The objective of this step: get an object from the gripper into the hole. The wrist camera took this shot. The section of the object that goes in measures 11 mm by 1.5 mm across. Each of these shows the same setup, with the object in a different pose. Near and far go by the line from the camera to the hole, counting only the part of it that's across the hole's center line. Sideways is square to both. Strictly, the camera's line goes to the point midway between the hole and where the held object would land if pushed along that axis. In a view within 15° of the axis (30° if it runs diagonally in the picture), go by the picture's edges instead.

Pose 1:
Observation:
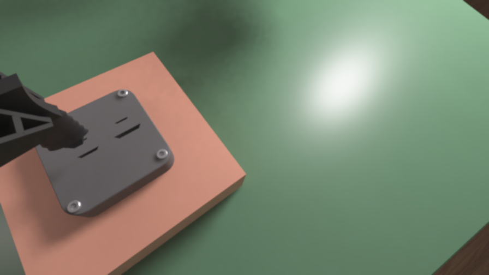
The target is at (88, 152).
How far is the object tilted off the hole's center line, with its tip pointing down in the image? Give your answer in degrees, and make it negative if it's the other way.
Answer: 0
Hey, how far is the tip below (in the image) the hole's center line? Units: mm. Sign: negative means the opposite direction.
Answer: -0.1
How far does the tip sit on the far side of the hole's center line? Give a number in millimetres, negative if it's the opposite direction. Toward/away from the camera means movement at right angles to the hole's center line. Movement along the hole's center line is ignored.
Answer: 0.0
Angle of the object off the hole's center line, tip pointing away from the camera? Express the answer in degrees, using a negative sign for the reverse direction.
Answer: 0
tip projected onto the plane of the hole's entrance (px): (89, 152)

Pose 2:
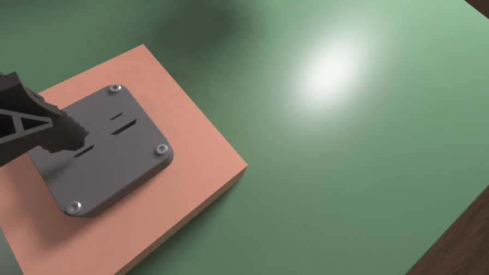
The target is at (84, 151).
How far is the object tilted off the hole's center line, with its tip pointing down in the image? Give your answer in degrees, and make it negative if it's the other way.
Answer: 2
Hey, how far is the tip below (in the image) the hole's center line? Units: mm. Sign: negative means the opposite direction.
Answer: -0.1
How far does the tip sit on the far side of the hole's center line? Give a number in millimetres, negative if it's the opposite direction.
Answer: 0.0
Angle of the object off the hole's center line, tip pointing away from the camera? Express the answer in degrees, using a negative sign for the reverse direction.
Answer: -5
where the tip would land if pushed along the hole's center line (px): (84, 151)

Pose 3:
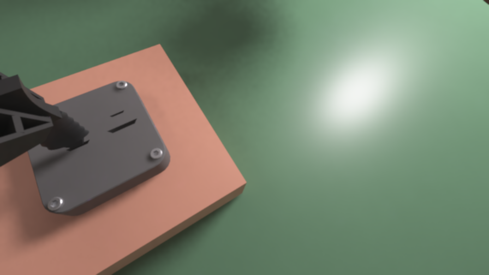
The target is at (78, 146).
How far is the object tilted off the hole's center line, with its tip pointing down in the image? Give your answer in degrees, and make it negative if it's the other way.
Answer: 0
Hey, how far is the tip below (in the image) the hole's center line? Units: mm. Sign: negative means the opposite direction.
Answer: 0.0
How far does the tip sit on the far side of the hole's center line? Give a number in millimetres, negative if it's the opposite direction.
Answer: 0.0
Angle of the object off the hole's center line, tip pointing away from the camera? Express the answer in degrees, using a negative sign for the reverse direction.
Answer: 0
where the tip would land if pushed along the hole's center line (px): (78, 146)

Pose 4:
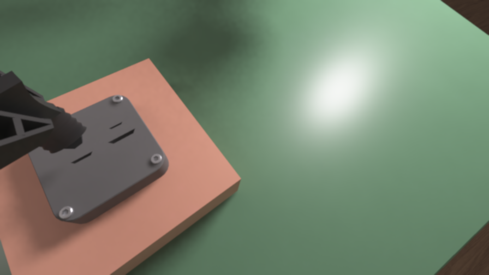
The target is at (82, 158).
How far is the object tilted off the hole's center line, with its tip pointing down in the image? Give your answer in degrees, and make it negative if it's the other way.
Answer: -2
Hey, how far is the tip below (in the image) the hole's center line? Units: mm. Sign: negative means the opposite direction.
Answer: -3.9
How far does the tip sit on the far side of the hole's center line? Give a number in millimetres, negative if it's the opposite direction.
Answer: -1.2
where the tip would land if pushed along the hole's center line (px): (89, 153)

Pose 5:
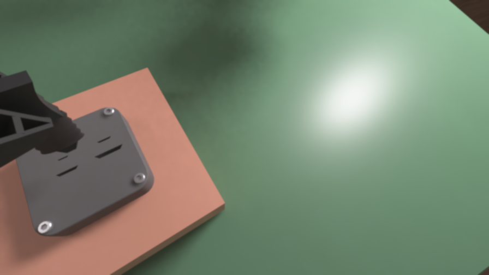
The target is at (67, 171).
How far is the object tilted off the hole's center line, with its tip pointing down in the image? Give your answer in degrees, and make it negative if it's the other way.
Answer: 8
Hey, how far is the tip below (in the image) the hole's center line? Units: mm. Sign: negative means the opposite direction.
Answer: -9.7
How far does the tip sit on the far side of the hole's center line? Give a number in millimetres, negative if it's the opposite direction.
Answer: -6.0
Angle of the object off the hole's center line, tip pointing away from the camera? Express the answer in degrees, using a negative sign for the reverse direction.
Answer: 2
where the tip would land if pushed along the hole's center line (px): (89, 160)

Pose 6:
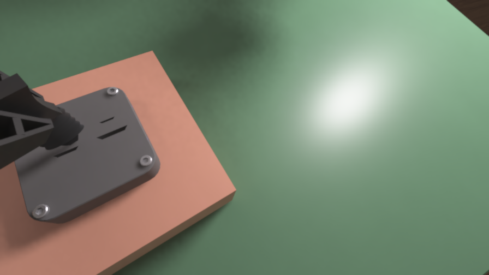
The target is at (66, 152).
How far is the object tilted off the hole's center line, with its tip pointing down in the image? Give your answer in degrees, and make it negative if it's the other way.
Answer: -2
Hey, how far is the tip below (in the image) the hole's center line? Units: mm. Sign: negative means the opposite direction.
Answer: -5.6
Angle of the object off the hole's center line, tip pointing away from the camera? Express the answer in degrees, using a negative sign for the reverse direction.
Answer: 5
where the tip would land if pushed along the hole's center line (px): (75, 143)

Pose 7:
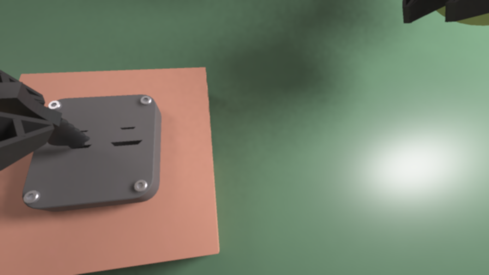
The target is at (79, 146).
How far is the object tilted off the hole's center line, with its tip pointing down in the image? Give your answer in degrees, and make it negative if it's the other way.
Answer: 0
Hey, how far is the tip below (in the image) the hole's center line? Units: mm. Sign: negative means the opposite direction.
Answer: 0.0
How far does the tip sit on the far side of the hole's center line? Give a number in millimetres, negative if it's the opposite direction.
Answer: -0.1
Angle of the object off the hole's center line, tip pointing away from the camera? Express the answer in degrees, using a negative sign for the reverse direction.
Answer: 0
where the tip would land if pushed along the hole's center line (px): (79, 147)
